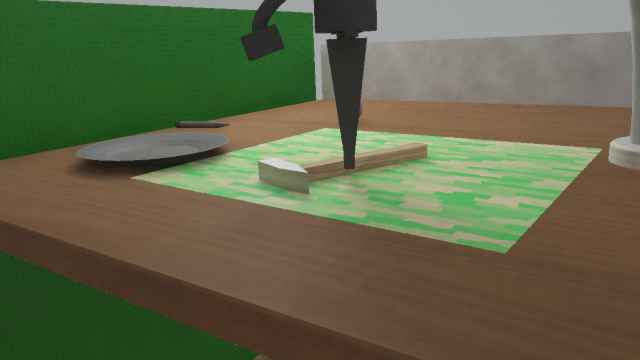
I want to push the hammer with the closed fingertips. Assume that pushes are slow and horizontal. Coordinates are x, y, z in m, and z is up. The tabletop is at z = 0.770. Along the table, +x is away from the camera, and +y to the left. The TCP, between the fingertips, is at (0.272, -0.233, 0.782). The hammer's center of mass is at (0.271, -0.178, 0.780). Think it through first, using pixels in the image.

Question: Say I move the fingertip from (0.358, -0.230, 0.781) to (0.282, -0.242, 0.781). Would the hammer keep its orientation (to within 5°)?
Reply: Center of mass: (294, 172)
Path: (342, 151) to (357, 166)
Looking along the push, its line passes 0.065 m left of the center of mass.
Pushing on the left turns it clockwise.
Answer: No.
